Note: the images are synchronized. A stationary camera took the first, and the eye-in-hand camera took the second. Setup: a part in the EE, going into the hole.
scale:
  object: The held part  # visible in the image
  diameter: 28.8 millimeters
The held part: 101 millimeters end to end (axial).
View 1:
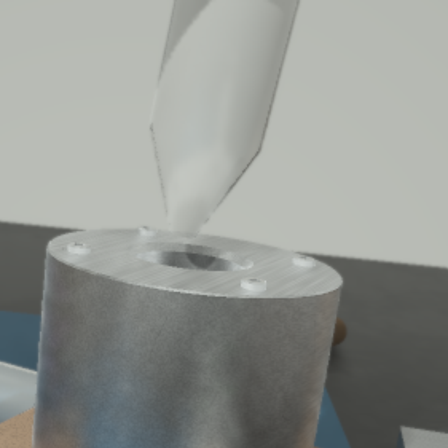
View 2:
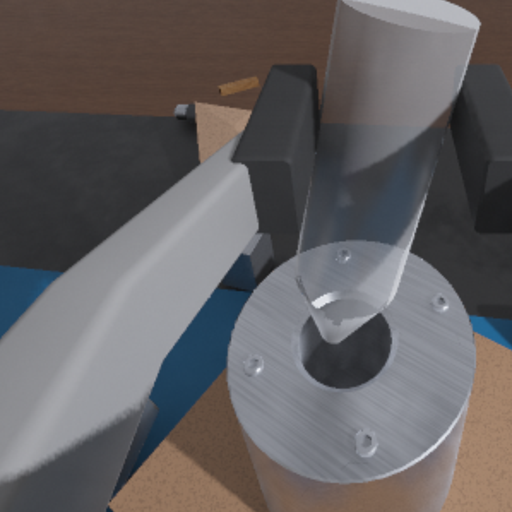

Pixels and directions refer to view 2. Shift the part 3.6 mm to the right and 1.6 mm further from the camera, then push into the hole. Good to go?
Not yet. Tilt the part's top 12 deg to the left and 3 deg nearer to the camera, pivoting on its leading end. Then make that move, and guide it straight in.
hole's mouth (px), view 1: (190, 255)
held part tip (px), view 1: (183, 232)
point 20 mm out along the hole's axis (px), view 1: (199, 178)
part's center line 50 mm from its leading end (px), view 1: (228, 37)
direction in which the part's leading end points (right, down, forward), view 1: [-0.19, 0.85, 0.49]
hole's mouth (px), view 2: (345, 336)
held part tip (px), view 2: (333, 332)
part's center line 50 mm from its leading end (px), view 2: (363, 204)
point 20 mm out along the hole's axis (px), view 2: (342, 296)
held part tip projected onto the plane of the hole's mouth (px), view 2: (333, 342)
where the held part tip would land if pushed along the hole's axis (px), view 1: (180, 252)
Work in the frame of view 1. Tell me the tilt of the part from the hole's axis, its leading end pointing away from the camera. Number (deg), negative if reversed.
11
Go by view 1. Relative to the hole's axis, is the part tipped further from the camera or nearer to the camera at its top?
nearer
